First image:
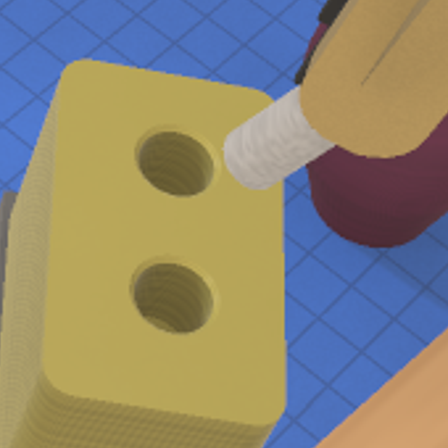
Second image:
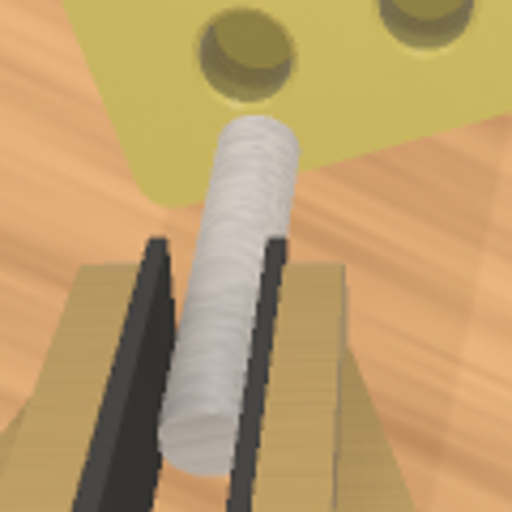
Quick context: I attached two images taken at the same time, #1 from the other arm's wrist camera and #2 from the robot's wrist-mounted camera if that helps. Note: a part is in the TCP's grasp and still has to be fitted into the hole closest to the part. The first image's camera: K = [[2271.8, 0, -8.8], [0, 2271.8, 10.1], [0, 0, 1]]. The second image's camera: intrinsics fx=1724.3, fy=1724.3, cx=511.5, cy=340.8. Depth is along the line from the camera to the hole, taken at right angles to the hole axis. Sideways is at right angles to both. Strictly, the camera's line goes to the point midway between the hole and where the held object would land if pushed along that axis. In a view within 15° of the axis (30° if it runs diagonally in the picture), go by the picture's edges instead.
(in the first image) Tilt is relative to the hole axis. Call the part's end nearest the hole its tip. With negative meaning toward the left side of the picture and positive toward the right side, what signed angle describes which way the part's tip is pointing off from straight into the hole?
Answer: -19.8°
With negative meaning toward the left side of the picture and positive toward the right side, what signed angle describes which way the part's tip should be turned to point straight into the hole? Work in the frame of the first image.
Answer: +19.8°
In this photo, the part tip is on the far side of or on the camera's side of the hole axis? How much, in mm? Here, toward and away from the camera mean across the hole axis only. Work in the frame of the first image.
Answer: Far side, 3.4 mm
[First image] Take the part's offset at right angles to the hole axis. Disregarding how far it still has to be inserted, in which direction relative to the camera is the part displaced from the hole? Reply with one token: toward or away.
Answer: away
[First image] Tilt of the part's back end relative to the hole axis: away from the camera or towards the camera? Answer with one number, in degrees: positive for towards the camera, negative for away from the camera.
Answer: 0.7
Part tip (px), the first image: [251, 159]
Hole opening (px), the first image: [175, 294]
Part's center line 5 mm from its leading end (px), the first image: [282, 138]
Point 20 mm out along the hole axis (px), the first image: [229, 182]
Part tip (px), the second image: [259, 147]
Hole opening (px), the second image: [245, 59]
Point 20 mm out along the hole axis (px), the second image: [215, 132]
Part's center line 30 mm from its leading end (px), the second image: [205, 439]
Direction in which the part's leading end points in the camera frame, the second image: [0.01, -0.71, 0.71]
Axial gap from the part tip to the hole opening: 20.4 mm
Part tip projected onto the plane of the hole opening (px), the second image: [283, 71]
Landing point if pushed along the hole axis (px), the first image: [194, 274]
